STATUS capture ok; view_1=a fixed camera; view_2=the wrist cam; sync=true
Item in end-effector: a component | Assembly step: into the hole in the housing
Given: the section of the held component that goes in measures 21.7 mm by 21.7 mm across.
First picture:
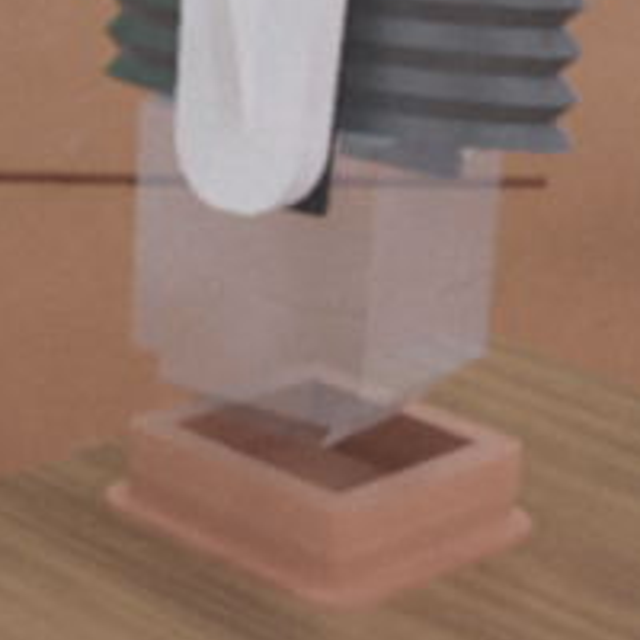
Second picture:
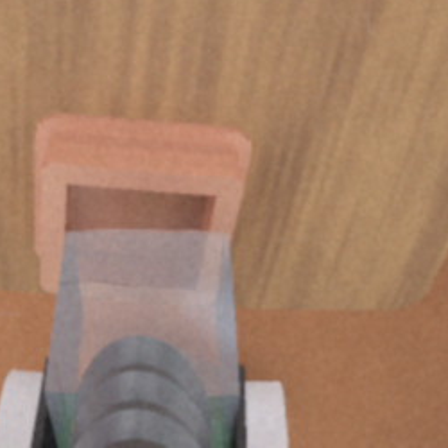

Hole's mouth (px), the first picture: (325, 432)
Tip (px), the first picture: (302, 418)
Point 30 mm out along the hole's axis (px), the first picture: (354, 155)
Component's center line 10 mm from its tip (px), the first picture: (308, 326)
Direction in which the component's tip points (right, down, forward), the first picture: [-0.01, 0.95, 0.33]
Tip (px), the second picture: (149, 256)
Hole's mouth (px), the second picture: (135, 241)
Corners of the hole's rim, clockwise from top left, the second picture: (66, 183), (216, 195), (196, 290), (62, 280)
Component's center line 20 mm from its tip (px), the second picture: (146, 363)
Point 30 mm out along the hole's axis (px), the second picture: (130, 402)
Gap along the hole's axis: 2 mm
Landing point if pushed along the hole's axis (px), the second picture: (149, 247)
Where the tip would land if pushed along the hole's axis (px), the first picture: (300, 434)
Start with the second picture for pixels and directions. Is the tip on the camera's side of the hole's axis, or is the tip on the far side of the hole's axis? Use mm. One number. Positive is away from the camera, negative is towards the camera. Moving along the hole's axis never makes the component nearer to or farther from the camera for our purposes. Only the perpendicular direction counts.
1
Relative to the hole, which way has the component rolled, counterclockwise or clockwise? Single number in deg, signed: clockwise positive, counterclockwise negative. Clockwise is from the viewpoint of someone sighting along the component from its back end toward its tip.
-6.3
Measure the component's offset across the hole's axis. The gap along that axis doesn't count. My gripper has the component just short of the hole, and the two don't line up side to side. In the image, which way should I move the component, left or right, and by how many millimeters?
Left, 2 mm
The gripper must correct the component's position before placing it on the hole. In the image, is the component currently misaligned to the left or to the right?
To the right
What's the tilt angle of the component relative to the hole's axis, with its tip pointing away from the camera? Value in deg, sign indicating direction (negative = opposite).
-2.9
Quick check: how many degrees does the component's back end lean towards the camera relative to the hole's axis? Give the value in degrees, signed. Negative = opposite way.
-2.9
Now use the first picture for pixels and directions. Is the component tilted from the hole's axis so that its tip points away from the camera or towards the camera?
Towards
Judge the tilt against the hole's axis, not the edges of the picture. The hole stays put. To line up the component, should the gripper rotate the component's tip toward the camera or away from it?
Rotate the tip 2.3° away from the camera.
